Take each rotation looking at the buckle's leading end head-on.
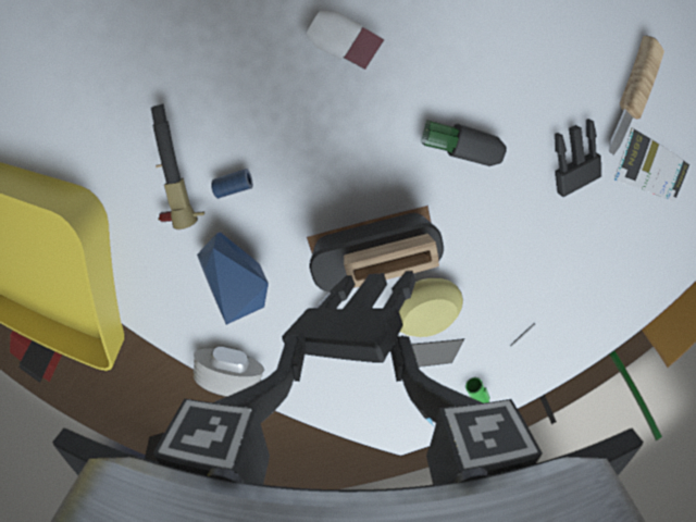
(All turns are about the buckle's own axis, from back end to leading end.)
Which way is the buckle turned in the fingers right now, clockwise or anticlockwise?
Clockwise
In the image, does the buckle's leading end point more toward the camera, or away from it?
Away
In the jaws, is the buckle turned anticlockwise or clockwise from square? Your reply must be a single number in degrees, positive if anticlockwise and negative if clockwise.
-23
